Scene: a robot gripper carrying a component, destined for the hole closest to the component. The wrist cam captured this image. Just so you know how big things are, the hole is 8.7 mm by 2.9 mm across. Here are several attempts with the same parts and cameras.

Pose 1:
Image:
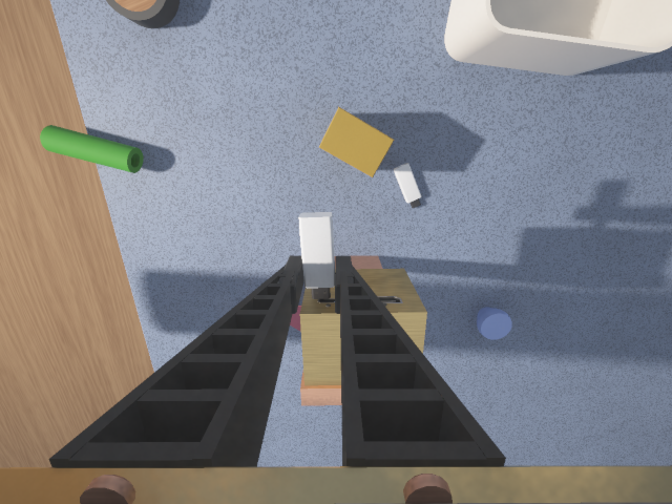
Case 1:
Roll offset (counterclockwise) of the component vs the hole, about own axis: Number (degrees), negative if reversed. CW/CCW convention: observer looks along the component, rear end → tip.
0

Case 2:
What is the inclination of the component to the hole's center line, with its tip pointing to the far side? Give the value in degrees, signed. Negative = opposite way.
3

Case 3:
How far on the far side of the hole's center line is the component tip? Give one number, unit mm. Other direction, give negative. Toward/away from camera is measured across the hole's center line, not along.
2.2
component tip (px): (321, 297)
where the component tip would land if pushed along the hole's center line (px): (321, 298)
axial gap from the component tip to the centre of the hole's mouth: 0.3 mm

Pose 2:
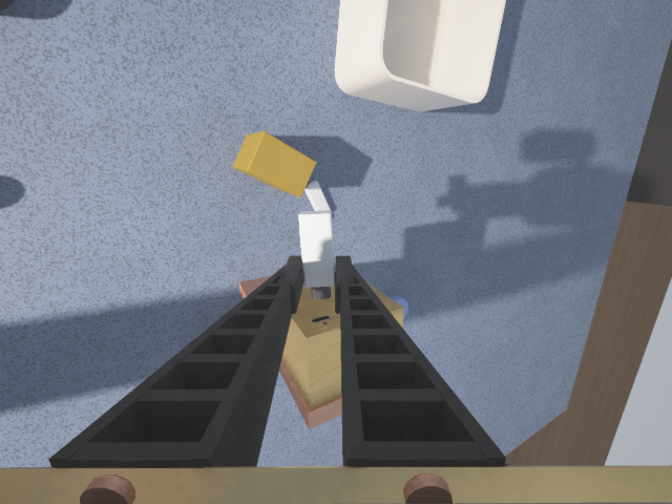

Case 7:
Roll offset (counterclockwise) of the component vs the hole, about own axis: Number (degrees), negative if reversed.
-28

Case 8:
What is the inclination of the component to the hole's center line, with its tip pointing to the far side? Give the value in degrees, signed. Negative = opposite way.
0

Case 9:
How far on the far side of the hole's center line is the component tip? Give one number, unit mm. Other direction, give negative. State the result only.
-2.1
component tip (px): (321, 298)
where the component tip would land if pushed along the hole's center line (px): (322, 321)
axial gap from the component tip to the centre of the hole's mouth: 11.7 mm

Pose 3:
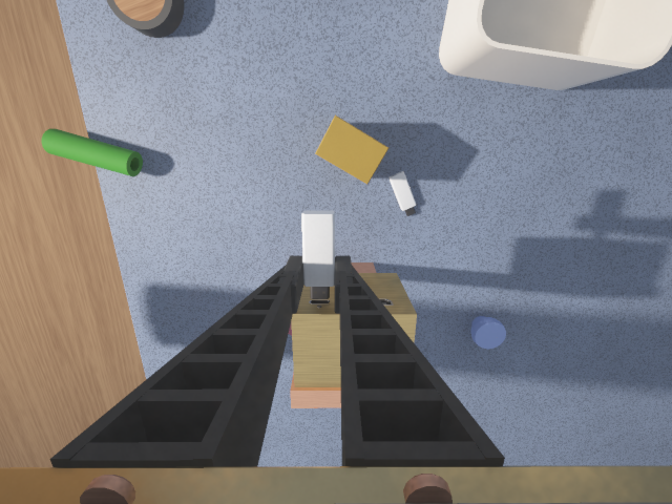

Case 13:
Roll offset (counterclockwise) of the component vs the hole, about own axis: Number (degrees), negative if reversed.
0

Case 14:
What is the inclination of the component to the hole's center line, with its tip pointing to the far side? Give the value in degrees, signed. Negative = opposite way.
0

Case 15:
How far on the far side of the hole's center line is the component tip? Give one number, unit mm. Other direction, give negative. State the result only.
0.0
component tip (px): (319, 298)
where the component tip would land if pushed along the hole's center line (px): (320, 301)
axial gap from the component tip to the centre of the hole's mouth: 1.9 mm

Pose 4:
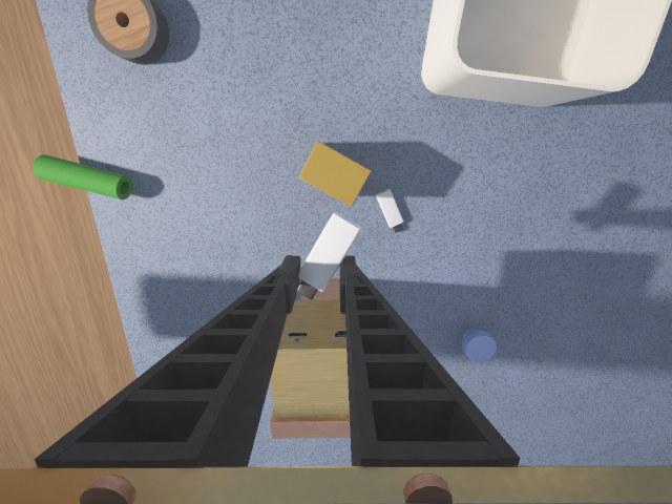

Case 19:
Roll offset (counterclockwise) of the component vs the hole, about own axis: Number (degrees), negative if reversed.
-10

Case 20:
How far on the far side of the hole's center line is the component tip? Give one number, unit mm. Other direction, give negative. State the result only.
1.4
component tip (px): (304, 294)
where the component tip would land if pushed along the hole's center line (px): (306, 332)
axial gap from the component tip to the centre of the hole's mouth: 18.7 mm

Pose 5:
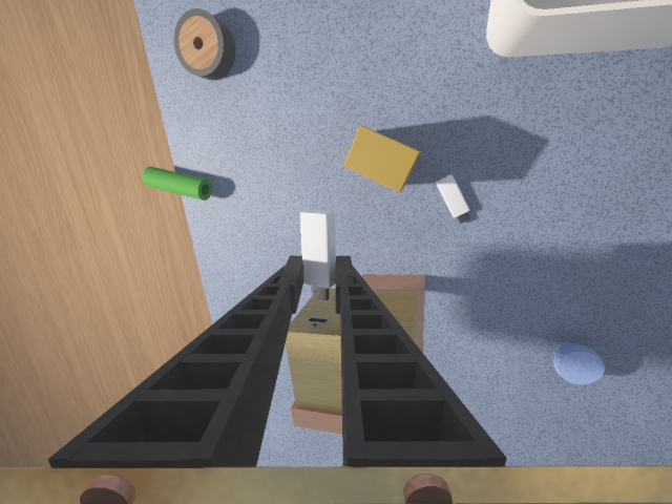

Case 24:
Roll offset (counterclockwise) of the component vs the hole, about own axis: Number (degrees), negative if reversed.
-10

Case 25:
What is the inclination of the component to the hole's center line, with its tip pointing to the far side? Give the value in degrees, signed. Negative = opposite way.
2

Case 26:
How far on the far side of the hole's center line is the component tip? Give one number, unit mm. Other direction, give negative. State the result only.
4.6
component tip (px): (320, 298)
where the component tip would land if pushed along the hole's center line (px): (322, 314)
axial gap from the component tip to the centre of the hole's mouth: 7.8 mm

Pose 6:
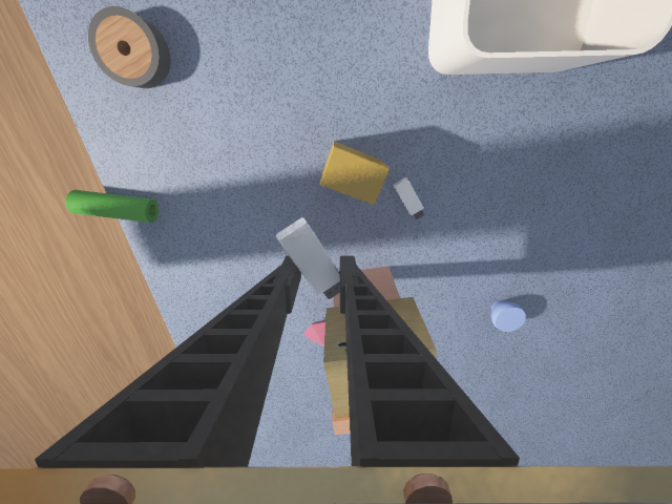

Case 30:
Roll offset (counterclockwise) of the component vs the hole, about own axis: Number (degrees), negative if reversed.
18

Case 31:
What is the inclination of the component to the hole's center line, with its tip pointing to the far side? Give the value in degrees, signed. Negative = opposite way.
10

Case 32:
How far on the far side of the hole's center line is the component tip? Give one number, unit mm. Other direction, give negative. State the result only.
-0.5
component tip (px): (335, 293)
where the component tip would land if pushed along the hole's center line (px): (344, 345)
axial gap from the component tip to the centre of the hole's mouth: 29.3 mm

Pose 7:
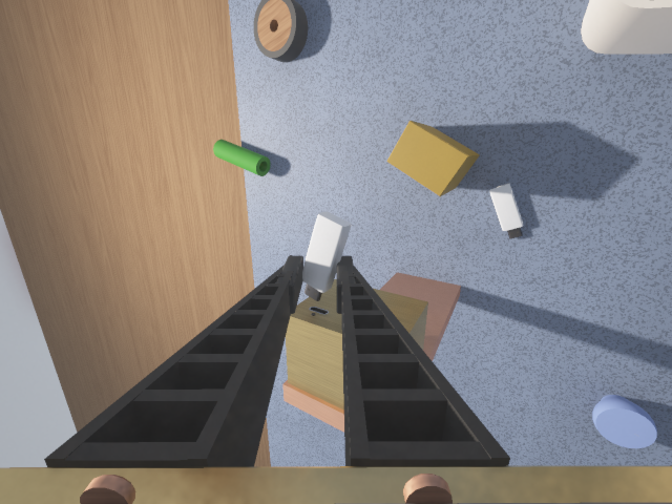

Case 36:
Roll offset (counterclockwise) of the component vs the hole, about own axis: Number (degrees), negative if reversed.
0

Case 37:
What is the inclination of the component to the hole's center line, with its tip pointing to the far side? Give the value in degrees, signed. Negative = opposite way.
9

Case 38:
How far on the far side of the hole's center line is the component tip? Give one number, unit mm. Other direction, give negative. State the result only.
1.7
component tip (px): (311, 296)
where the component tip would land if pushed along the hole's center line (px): (312, 308)
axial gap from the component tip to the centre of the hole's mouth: 6.0 mm

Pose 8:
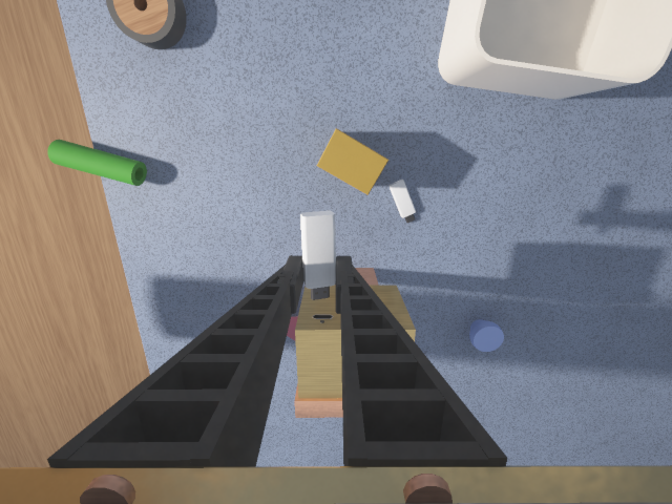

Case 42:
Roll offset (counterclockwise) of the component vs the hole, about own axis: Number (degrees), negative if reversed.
16

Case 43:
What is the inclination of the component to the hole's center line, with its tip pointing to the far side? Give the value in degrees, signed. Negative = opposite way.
2

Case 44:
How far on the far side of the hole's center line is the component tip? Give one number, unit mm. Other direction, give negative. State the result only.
-2.0
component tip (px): (320, 298)
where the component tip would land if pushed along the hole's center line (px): (320, 319)
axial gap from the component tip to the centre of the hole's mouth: 10.7 mm
